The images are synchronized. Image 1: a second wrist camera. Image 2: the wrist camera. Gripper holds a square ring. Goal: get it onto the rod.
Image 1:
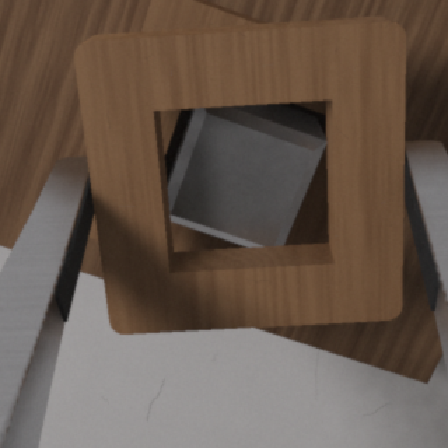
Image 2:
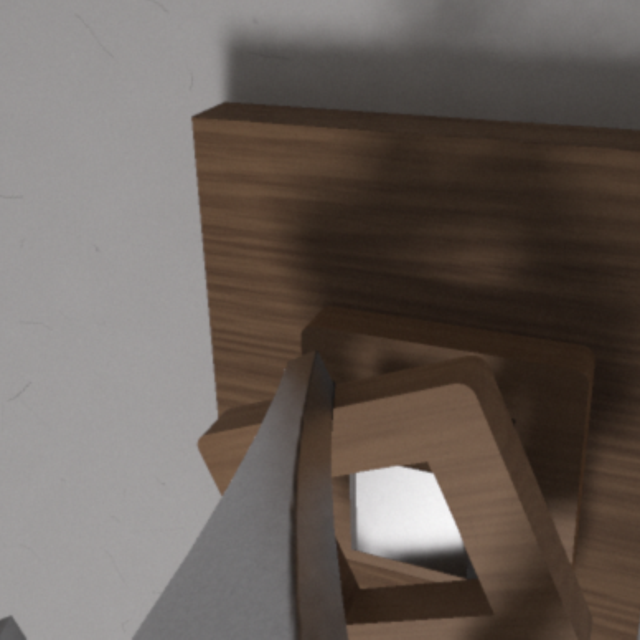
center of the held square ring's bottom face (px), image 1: [246, 173]
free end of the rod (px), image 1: [240, 183]
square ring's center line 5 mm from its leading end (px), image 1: [247, 182]
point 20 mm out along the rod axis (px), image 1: [241, 224]
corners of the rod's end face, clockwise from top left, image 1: [206, 113], [313, 151], [273, 249], [170, 214]
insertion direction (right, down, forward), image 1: [0.01, -0.33, 0.94]
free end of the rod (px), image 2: [411, 518]
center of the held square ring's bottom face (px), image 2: [399, 514]
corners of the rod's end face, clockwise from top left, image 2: [355, 457], [470, 482], [466, 578], [357, 550]
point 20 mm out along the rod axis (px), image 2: [371, 602]
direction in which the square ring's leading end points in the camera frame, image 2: [0.37, -0.35, 0.86]
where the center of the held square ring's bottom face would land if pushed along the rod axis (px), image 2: [399, 513]
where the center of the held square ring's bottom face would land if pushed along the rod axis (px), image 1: [246, 173]
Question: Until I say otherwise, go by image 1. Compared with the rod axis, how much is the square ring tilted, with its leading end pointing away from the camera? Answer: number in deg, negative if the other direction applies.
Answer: 0
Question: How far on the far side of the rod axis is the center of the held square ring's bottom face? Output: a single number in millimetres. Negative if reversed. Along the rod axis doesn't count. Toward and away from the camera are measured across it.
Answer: -2
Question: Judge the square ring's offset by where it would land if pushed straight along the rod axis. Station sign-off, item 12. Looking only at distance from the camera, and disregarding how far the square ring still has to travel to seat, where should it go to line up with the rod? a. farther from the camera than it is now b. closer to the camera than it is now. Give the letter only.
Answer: a
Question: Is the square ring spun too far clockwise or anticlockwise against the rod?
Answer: anticlockwise
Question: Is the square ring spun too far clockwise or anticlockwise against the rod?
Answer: anticlockwise
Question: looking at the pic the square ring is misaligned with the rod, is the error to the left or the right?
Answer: to the right
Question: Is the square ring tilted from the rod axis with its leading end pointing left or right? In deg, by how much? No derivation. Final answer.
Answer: 0°
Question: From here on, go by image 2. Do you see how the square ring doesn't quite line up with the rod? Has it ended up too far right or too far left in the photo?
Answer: It's ended up too far left.
